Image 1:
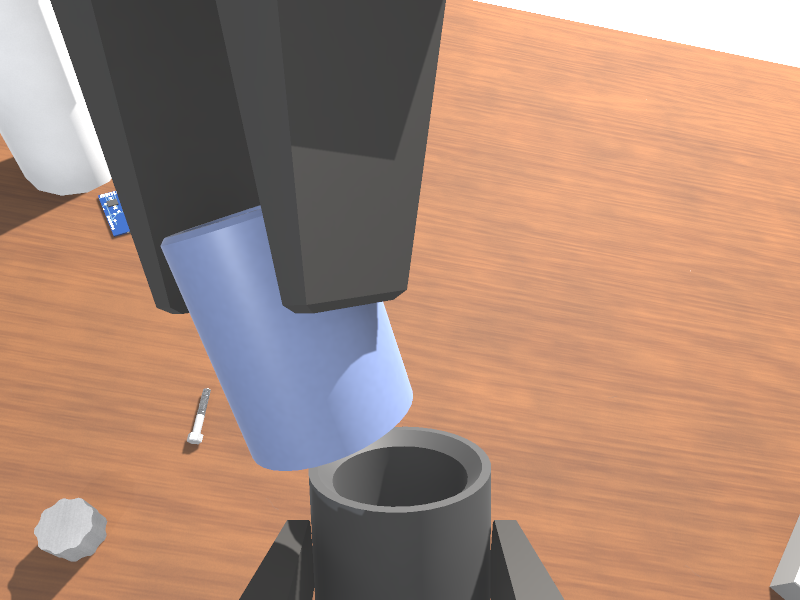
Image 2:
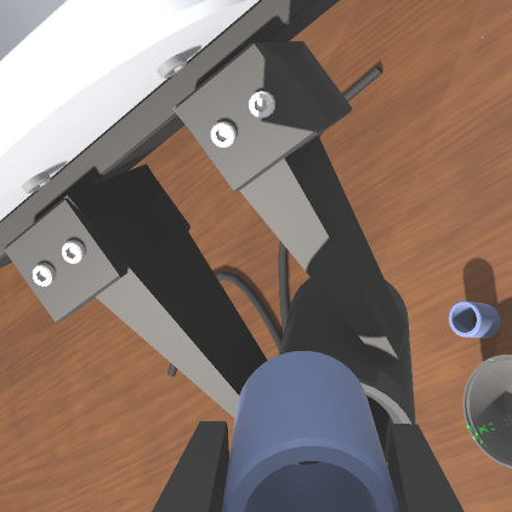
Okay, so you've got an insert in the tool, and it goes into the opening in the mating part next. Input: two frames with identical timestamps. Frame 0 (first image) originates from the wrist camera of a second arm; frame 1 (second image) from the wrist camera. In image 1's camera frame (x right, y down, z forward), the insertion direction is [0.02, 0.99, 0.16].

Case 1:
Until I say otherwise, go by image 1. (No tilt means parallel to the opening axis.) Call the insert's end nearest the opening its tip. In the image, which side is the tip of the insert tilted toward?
Right

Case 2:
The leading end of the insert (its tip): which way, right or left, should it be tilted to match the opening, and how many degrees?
Left, 16°

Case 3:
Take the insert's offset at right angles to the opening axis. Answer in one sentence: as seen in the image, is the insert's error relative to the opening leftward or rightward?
Its error is leftward.

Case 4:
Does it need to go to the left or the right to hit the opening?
right

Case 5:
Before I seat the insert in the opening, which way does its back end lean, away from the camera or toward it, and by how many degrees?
Toward the camera, by 5 degrees.

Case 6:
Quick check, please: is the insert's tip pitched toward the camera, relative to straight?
No

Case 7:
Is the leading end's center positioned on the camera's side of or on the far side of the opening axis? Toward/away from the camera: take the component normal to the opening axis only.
Camera's side

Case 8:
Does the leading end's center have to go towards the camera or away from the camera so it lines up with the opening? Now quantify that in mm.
15.2 mm away
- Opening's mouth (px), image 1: (399, 462)
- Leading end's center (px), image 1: (332, 417)
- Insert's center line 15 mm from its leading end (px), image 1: (285, 294)
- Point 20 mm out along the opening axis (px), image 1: (396, 327)
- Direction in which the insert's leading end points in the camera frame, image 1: [0.29, 0.92, 0.26]
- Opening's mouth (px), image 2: (337, 443)
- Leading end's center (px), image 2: (302, 415)
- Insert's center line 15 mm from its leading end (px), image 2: (307, 476)
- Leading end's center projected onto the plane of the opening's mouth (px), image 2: (312, 357)
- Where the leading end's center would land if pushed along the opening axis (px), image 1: (337, 526)
